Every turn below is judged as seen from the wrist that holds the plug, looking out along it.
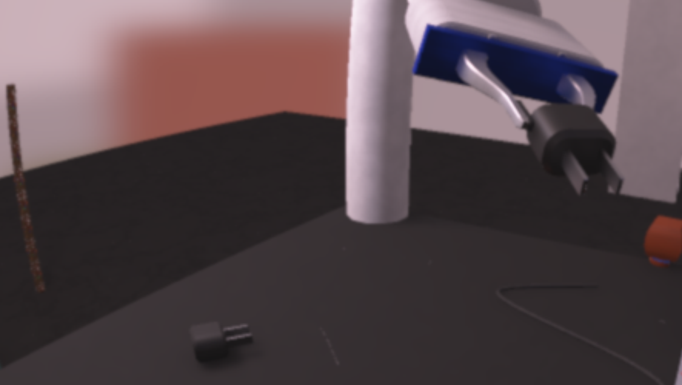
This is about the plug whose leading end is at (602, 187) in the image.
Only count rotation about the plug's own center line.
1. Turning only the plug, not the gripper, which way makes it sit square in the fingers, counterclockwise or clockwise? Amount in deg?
11° counterclockwise
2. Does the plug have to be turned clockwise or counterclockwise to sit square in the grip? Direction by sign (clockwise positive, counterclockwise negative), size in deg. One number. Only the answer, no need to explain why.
-11
